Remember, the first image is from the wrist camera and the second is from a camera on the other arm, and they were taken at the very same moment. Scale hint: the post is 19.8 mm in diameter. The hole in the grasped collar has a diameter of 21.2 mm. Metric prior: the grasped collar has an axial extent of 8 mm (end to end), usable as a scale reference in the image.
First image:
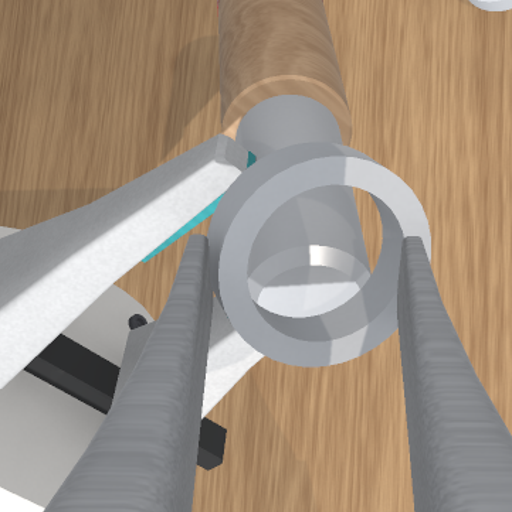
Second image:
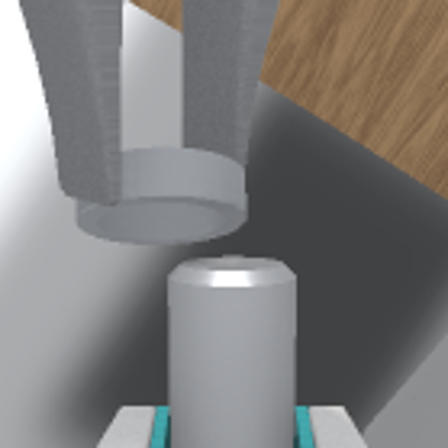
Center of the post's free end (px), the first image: (309, 305)
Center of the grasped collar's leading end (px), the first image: (309, 244)
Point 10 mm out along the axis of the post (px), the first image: (316, 354)
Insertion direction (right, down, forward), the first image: [-0.07, -0.59, 0.80]
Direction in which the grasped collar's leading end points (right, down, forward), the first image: [-0.29, -0.30, 0.91]
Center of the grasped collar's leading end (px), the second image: (161, 222)
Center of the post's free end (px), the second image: (232, 263)
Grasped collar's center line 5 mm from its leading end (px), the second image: (160, 194)
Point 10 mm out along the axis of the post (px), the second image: (232, 198)
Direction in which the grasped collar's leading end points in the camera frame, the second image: [0.05, 0.96, -0.28]
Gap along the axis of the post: 5.3 mm
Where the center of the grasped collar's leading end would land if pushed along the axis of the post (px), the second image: (161, 254)
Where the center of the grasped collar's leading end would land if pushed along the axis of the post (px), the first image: (305, 220)
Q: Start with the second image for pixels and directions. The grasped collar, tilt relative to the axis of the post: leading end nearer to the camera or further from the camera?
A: Nearer
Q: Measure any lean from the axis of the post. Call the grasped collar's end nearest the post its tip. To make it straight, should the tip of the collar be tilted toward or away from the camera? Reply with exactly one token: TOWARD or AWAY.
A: AWAY
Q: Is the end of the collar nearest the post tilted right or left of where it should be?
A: right
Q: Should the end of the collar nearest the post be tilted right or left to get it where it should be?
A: left
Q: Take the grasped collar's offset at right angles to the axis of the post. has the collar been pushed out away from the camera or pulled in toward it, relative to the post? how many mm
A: pushed out away from the camera, 11.2 mm
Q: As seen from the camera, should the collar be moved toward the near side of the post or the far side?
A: near
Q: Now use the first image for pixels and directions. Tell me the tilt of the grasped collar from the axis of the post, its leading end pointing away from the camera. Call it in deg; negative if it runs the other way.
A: 16
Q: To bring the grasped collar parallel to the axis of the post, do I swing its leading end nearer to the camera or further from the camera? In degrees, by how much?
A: 16° nearer
